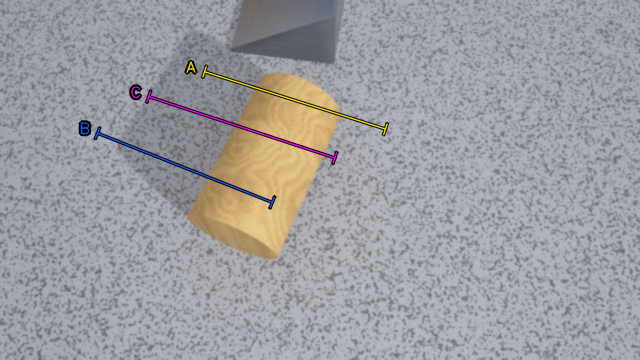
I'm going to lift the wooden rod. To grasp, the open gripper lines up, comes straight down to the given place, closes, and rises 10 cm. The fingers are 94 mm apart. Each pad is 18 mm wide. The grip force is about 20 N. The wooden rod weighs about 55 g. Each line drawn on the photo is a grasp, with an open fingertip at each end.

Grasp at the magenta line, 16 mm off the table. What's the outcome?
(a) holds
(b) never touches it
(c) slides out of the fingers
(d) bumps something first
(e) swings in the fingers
a
